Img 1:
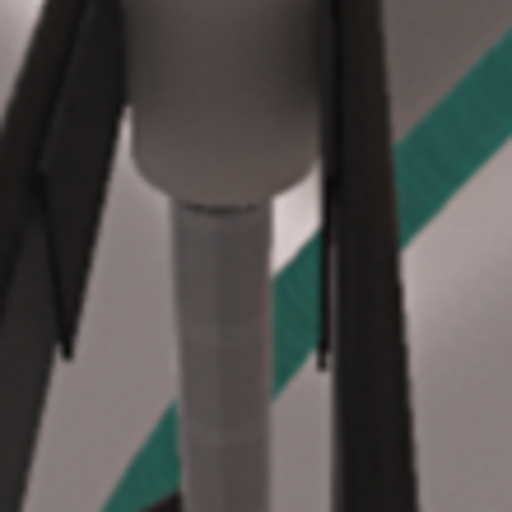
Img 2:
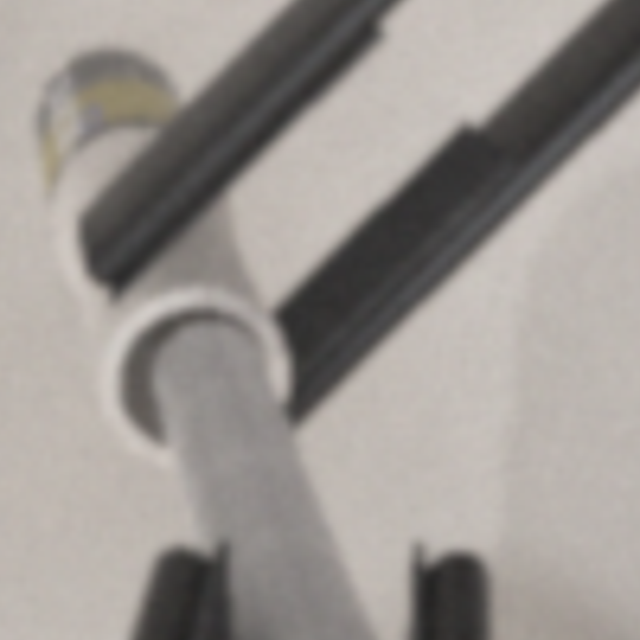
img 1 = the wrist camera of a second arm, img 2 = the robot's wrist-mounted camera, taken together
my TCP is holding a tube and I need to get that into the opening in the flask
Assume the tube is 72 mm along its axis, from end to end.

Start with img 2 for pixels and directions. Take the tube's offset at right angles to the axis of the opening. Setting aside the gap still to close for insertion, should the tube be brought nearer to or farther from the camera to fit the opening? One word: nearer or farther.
farther
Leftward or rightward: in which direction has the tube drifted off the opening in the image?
Rightward
